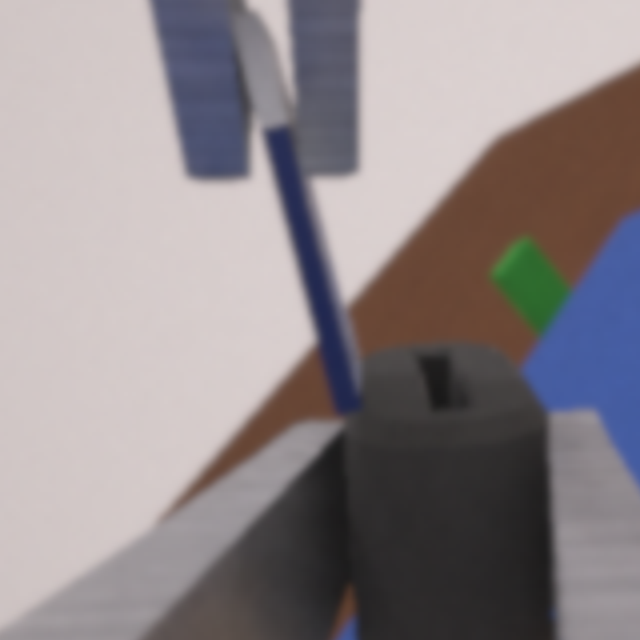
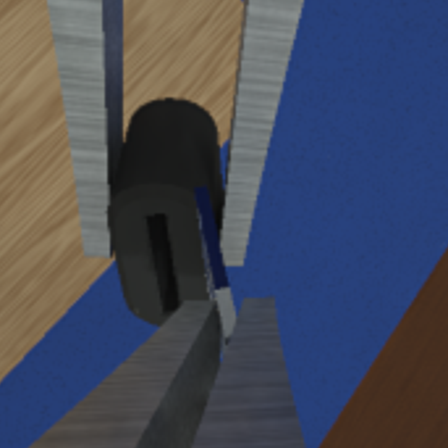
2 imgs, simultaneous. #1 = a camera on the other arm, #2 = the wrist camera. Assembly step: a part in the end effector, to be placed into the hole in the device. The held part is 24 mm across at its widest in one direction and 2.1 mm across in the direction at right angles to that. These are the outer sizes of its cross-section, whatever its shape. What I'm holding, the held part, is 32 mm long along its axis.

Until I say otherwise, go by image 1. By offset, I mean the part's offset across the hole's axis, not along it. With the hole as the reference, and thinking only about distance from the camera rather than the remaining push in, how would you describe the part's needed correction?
Further from the camera
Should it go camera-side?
No.
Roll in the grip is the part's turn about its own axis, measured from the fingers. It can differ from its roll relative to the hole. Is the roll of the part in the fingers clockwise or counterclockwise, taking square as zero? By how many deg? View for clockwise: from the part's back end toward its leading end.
clockwise, 0.2°
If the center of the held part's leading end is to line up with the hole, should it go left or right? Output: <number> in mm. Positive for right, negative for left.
8.5
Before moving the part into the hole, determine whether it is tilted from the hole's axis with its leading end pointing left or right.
right
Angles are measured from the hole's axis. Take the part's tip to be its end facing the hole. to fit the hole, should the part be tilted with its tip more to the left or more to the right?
left
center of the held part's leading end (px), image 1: [349, 385]
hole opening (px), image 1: [441, 376]
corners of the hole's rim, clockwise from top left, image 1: [416, 351], [448, 349], [472, 406], [433, 409]
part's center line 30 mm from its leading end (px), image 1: [261, 51]
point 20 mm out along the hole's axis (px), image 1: [434, 172]
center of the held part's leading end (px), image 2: [206, 237]
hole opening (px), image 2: [163, 267]
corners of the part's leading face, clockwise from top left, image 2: [194, 187], [206, 185], [218, 281], [207, 283]
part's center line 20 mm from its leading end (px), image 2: [225, 324]
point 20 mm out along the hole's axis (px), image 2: [150, 354]
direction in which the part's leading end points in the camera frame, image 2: [-0.28, -0.64, 0.71]
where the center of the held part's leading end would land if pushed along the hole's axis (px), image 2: [207, 229]
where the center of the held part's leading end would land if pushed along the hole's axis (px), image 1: [350, 405]
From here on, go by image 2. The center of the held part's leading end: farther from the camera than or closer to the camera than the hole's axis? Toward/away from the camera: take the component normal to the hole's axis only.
closer
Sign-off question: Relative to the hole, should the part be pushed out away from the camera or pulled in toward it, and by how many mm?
Out away from the camera, 10.6 mm
